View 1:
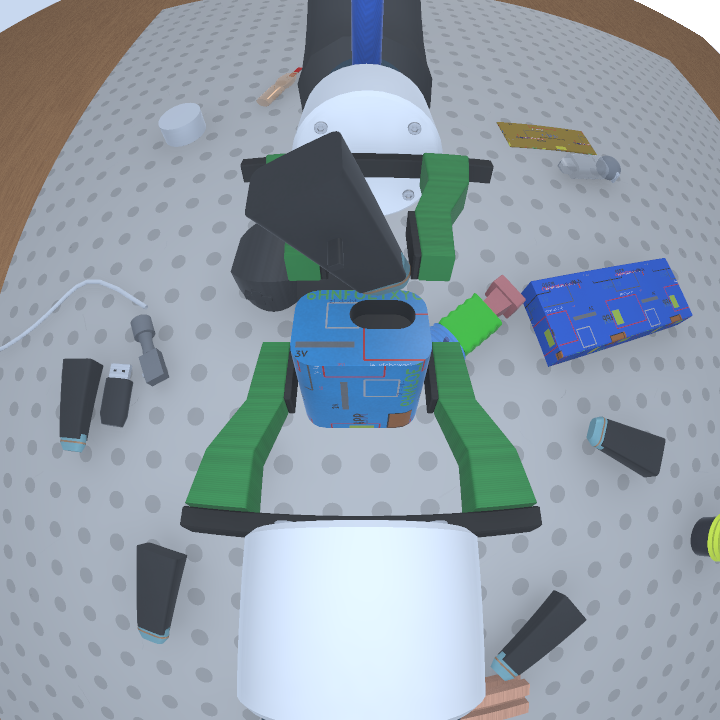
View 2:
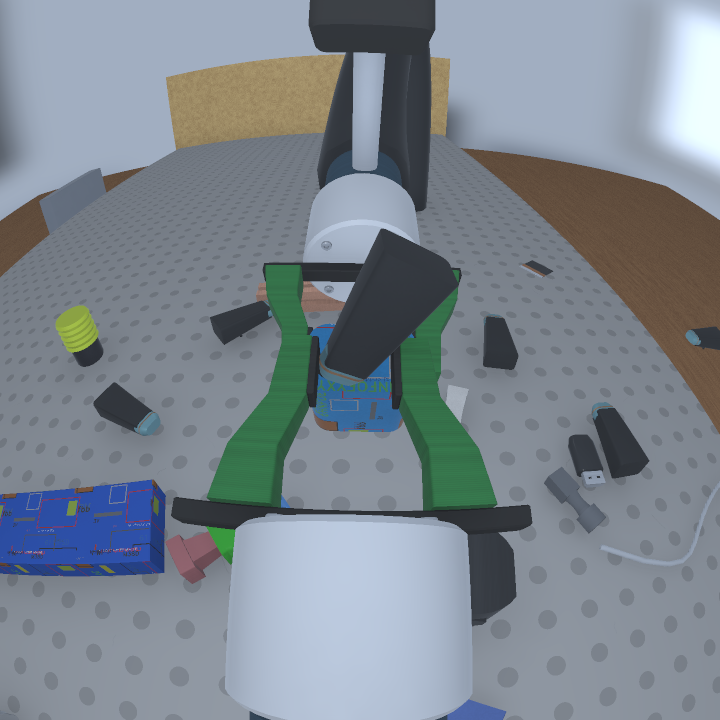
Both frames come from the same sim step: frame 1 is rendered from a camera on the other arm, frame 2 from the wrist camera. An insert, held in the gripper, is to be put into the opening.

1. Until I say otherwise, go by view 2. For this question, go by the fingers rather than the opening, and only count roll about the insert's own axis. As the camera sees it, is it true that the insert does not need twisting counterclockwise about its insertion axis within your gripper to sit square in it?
Yes

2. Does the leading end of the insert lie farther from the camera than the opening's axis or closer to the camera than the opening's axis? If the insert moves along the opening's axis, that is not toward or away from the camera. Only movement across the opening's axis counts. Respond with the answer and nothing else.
closer

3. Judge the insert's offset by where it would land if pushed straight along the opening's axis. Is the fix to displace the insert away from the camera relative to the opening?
Yes

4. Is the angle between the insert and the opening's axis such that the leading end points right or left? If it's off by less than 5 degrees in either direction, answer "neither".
left

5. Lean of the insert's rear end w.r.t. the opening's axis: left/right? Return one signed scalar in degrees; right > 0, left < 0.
27

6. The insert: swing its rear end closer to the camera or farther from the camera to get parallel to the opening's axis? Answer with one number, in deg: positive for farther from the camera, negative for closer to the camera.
-14

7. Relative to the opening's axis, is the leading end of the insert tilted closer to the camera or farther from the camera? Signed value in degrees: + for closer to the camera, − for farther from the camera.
14

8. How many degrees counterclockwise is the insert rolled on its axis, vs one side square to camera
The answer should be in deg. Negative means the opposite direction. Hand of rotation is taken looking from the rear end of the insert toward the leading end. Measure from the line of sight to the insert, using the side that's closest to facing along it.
25

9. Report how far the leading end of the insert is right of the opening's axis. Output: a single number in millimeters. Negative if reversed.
-2.5

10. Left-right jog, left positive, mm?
-2.5 mm
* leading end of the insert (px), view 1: (389, 283)
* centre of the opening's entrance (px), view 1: (382, 313)
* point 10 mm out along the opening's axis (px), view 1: (384, 290)
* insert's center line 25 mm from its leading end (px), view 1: (351, 238)
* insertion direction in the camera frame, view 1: [0.00, 0.57, 0.82]
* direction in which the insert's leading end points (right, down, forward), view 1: [0.44, 0.29, 0.85]
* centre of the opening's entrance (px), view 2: (343, 365)
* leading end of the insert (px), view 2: (337, 375)
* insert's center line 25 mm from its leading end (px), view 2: (372, 324)
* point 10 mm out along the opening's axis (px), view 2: (343, 351)
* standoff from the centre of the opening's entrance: 5.9 mm
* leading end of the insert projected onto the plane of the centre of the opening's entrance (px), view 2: (337, 383)
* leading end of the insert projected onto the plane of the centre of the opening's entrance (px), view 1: (388, 296)
